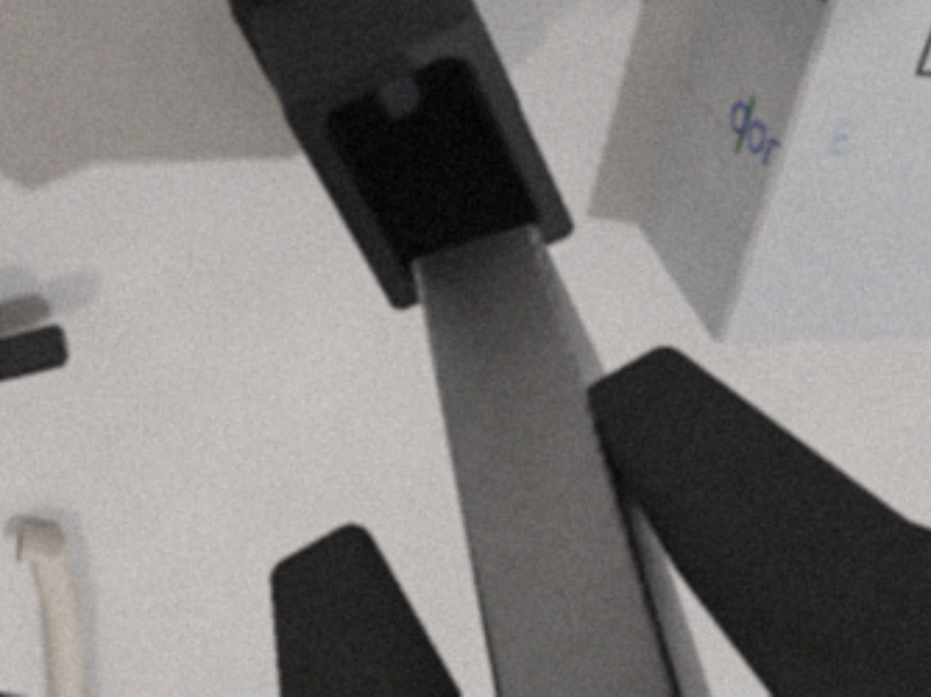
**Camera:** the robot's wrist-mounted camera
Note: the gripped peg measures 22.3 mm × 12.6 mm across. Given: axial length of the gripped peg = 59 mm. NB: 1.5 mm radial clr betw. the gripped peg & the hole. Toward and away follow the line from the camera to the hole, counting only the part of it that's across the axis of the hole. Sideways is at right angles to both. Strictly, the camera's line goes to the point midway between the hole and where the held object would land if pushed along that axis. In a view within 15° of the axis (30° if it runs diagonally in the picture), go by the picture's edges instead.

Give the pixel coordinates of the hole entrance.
[435, 174]
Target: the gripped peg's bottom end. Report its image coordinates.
[507, 309]
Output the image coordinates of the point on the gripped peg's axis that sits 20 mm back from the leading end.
[555, 489]
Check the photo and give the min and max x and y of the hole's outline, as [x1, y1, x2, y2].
[317, 51, 544, 286]
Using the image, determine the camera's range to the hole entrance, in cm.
13.9 cm
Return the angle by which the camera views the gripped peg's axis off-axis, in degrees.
49
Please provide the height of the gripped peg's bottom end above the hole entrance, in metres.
0.0079
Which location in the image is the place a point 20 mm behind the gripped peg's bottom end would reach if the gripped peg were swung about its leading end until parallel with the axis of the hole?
[590, 477]
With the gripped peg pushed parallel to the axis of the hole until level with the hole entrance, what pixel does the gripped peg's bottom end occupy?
[481, 254]
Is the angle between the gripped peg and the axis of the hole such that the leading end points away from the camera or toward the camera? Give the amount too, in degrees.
0 degrees
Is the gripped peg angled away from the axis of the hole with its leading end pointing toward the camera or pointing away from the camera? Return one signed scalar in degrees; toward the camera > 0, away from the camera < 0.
0
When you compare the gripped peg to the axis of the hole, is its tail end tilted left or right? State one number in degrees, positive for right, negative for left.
-9
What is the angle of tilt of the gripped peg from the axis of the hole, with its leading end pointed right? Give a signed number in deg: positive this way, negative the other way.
9
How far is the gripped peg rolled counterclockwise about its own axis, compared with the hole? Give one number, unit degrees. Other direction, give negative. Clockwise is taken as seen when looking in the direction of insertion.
0
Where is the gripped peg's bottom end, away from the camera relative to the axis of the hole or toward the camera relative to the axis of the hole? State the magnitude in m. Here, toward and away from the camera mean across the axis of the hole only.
0.0127 m away
